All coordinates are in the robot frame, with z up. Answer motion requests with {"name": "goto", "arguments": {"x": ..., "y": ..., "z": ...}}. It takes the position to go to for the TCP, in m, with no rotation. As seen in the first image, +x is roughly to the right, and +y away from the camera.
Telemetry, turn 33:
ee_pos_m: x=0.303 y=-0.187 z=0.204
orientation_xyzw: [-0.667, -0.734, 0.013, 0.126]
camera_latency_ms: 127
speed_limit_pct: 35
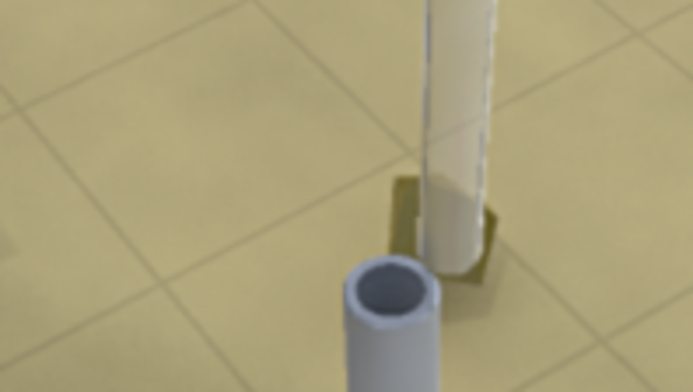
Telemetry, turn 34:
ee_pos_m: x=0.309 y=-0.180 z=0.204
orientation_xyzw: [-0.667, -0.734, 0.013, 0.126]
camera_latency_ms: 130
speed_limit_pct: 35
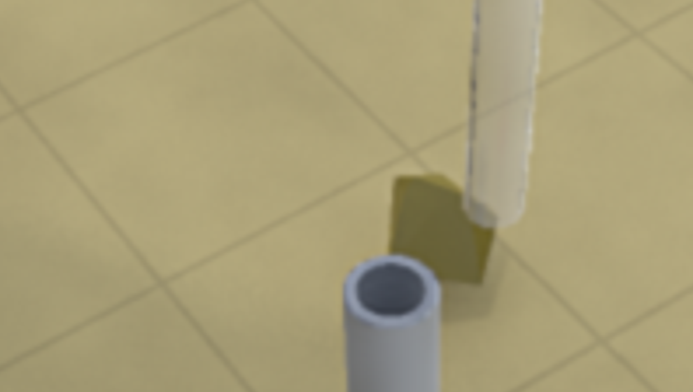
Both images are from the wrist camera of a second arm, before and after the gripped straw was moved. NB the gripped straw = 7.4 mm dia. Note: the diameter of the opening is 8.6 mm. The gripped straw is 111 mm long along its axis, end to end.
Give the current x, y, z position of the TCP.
x=0.309 y=-0.180 z=0.204
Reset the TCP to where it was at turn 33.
{"name": "goto", "arguments": {"x": 0.303, "y": -0.187, "z": 0.204}}
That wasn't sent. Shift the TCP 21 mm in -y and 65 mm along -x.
{"name": "goto", "arguments": {"x": 0.244, "y": -0.201, "z": 0.204}}
